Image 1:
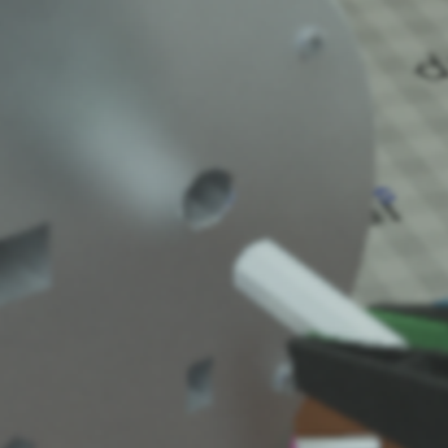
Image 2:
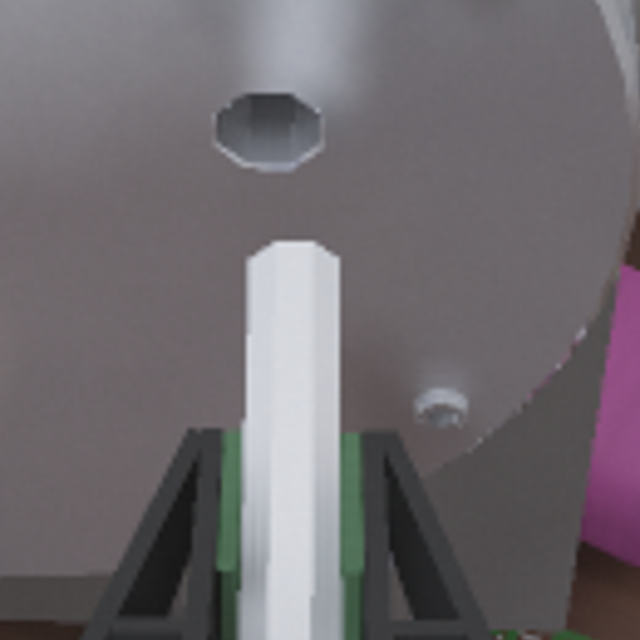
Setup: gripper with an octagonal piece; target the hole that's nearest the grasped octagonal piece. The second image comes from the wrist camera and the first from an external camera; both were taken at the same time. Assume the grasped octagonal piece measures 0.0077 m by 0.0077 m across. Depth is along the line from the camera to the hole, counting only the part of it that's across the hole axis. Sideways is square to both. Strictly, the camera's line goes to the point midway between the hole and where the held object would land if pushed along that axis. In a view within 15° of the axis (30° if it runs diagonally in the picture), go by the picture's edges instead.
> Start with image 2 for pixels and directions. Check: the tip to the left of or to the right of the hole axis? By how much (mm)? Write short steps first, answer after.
Tip at (294, 271), hole at (268, 131)
Gap along the axis ≈ 9.0 mm
Pushed straight in, it lands at (297, 192)
Its miss has a component of 31.1 px right
Scale that way ≈ 11.61 px/mm
Offset = 31.1 / 11.61 = 2.7 mm
So: right, 2.7 mm
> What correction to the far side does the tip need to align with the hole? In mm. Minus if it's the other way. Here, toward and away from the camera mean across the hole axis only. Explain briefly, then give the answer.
Image 2: tip at (294, 271), hole at (268, 131)
Image 1: tip at (256, 266), hole at (208, 197)
Let g be the gap along the axis, d the offset away from image 2's camera, and s the offset to the right in image 2
s ≈ 2.7 mm
In image 2 it looks 11.8 mm out along the axis: 0.73 g + 0.69 d - 0.01 s = 11.8
In image 1 it looks 3.5 mm across the axis (down is positive): 0.71 d - 0.71 s = 3.5
Solving: g = 9.0 mm, d = 7.6 mm
So: -7.6
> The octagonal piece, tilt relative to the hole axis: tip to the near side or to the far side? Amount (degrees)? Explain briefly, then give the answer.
Tip at (294, 271)
30 mm back along its center line: (290, 565)
If it were straight, that would be at (285, 568)
The difference has a component of 2.7 px to the near side
At about 7.16 px/mm, that's 2.7 / 7.16 = 0.4 mm
Its back end leans asin(0.4 / 30) = 1° that way, so its tip points to the far side
So: far side, 1 deg
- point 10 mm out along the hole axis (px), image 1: (249, 229)
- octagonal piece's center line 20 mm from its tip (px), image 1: (344, 333)
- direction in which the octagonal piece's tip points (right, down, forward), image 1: [-0.61, -0.37, 0.70]
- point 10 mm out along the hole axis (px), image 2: (264, 219)
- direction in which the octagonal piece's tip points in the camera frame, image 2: [0.01, -0.76, 0.65]
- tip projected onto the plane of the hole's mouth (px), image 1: (219, 237)
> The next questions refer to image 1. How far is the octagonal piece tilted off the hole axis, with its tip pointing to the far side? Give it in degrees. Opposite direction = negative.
0
